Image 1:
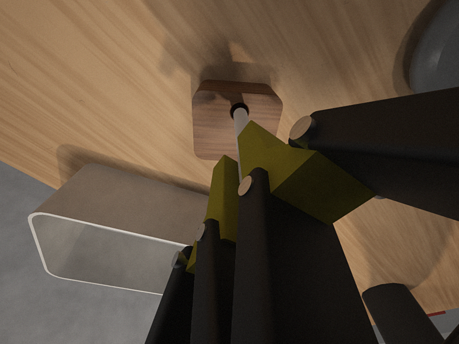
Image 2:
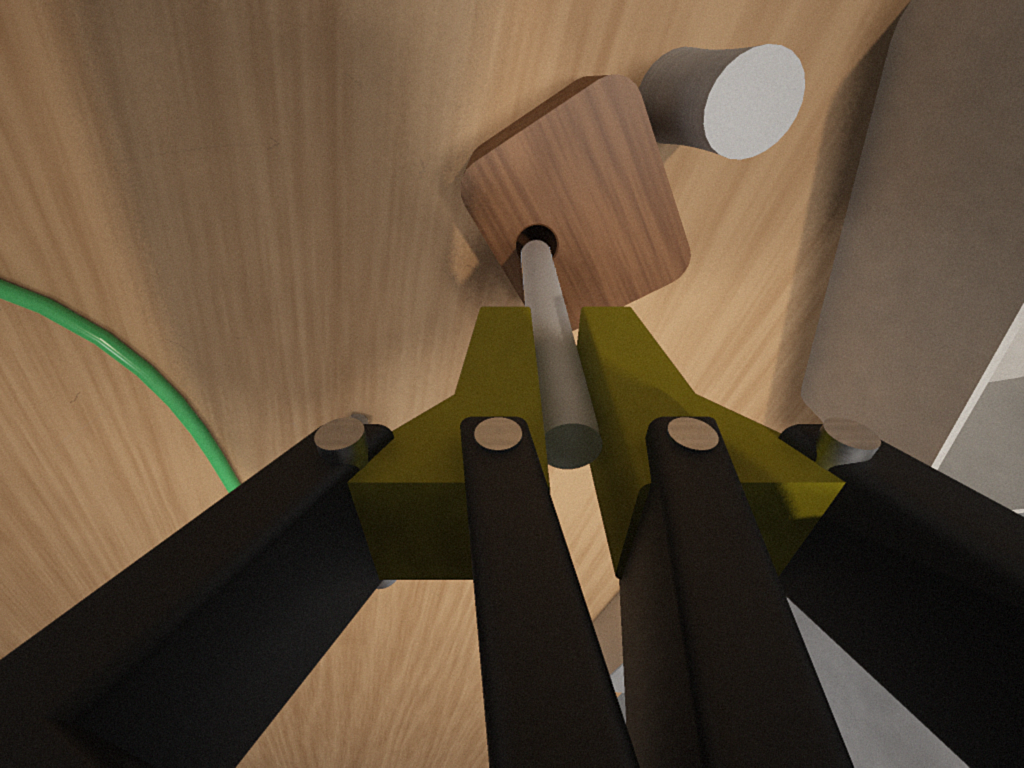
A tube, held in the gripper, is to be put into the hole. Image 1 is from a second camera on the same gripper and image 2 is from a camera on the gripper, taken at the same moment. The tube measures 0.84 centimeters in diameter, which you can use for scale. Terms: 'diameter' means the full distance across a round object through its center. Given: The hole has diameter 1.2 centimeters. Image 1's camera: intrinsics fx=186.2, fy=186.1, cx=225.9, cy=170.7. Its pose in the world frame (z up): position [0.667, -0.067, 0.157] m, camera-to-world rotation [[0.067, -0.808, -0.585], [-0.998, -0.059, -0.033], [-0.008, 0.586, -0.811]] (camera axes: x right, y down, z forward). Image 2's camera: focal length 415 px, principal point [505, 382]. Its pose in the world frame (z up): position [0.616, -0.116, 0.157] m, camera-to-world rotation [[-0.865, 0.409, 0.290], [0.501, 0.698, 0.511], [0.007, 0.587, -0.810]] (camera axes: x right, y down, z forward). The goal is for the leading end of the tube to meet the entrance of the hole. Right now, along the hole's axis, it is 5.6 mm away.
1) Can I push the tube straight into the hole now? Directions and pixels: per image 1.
Yes. It's lined up and straight, so push it straight in.
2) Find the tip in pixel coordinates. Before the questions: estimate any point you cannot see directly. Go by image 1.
[240, 114]
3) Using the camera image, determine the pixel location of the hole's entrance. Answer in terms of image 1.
[239, 112]
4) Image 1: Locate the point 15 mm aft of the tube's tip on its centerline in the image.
[241, 122]
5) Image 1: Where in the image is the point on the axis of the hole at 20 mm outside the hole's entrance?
[241, 123]
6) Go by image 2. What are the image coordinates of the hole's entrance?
[536, 246]
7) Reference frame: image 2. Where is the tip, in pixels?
[535, 254]
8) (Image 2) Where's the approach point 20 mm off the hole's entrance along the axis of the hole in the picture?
[541, 272]
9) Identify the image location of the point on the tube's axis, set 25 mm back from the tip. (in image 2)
[542, 290]
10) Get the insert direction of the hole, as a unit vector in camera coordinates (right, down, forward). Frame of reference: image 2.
[-0.01, -0.59, 0.81]
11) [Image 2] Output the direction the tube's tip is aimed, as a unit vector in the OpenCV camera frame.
[0.00, -0.58, 0.81]
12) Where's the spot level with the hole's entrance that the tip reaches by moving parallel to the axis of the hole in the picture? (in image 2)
[534, 247]
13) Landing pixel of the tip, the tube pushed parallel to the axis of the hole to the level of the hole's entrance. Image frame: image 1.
[239, 111]
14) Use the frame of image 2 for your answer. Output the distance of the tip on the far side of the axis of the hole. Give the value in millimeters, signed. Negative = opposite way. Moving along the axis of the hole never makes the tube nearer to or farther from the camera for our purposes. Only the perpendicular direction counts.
0.2
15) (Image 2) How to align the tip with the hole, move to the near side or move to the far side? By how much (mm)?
0.2 mm to the near side
